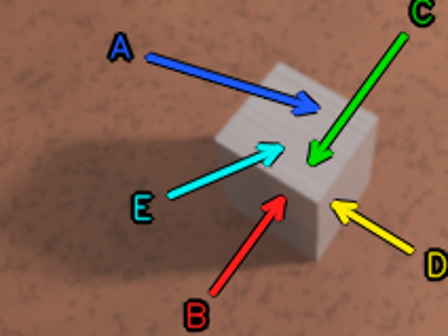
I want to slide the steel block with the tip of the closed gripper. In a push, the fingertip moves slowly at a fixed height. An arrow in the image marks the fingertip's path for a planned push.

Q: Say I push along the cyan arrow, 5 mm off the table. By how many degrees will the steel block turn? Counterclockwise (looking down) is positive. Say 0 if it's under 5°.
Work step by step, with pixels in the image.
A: The push goes from (170, 195) to (279, 148).
In the image, it goes mostly right.
The center of mass is at (298, 163). Projected to the push's height, it's at (299, 186).
The push's line passes above the center of mass.
Pushing right, above the center of mass, turns it clockwise.
Answer: -37
